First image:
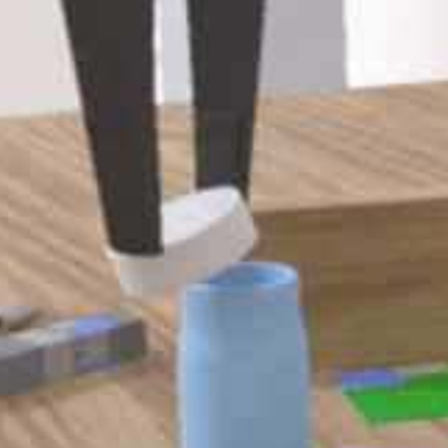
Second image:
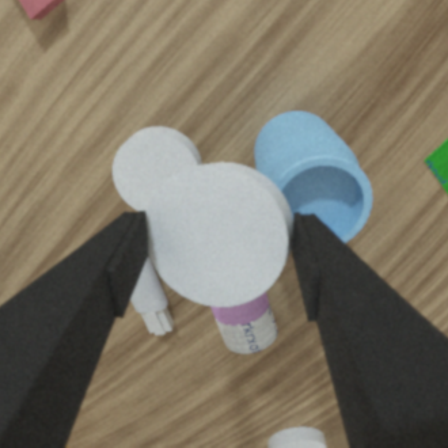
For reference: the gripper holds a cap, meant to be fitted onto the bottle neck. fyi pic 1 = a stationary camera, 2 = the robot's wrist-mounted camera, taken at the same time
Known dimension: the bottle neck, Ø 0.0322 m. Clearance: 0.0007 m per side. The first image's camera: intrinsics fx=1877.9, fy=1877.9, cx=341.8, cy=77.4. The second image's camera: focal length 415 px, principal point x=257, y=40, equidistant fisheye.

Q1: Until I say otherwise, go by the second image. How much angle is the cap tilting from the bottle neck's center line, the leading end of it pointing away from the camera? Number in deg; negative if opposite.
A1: 18
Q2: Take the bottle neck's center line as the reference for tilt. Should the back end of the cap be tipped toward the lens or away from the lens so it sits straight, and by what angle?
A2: Away from the lens, 18°
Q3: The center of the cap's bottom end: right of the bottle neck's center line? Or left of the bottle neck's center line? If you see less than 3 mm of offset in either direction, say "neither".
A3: left
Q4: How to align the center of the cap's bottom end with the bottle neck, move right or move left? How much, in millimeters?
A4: right, 28 mm
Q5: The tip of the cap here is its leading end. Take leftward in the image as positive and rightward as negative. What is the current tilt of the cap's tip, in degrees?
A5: -12°
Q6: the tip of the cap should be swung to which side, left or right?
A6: left
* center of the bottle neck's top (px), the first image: x=239, y=275
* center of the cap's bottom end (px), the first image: x=191, y=262
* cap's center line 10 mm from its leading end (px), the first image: x=176, y=228
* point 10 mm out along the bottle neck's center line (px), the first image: x=238, y=239
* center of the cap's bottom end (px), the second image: x=226, y=228
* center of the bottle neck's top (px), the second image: x=321, y=206
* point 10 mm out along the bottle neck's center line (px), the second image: x=328, y=220
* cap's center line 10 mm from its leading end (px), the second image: x=214, y=236
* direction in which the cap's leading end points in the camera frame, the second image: [0.21, 0.24, 0.95]
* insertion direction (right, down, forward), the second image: [-0.04, -0.02, 1.00]
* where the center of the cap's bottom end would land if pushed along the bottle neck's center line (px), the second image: x=227, y=213
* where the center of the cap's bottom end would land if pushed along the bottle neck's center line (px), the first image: x=192, y=300
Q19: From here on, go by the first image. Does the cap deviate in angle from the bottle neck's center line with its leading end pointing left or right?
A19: right
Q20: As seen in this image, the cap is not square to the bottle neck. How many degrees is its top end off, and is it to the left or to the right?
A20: 20 degrees, to the left
